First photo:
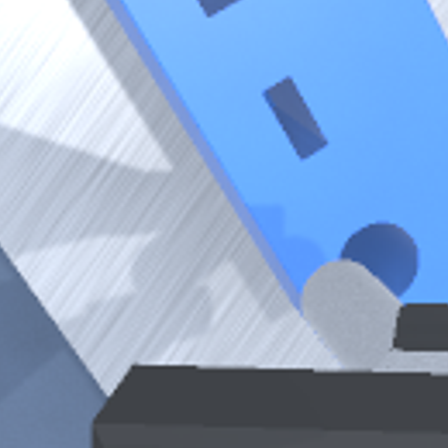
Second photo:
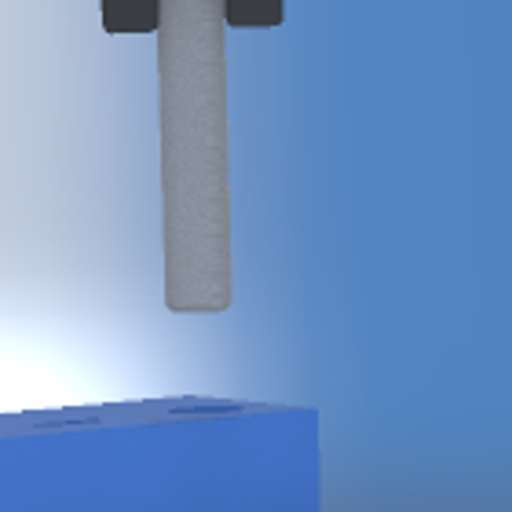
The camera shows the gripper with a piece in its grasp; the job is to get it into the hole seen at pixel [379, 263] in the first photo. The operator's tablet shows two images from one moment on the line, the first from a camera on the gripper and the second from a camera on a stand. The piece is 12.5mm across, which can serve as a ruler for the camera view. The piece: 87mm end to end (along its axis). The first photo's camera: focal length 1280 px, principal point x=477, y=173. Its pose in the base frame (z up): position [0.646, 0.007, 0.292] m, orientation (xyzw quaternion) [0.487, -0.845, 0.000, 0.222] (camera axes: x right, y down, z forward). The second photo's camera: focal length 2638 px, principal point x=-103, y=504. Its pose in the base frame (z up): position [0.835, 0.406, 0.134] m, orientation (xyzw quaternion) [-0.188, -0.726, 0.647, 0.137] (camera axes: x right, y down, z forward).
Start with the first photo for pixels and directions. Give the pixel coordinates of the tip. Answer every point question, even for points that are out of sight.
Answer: x=337, y=295
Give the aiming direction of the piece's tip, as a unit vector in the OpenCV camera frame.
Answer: [-0.37, -0.22, 0.90]
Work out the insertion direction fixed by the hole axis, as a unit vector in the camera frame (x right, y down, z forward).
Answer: [-0.37, -0.22, 0.90]
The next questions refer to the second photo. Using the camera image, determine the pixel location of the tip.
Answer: x=199, y=311
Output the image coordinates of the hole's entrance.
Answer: x=206, y=409
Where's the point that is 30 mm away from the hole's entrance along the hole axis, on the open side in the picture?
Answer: x=201, y=253
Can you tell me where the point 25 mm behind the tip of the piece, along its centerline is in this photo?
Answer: x=195, y=176
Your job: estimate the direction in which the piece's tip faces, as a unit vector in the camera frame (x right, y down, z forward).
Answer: [0.04, 0.99, 0.13]
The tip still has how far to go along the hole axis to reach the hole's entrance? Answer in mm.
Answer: 20 mm
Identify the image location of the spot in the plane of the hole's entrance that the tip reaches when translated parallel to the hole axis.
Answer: x=202, y=416
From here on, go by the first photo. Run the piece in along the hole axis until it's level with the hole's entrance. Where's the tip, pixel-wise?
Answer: x=305, y=260
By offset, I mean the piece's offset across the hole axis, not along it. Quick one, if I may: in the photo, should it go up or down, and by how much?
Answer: Down, 2 mm
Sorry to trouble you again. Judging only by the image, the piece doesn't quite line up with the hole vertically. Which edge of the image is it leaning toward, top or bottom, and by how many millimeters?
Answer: Top, 2 mm
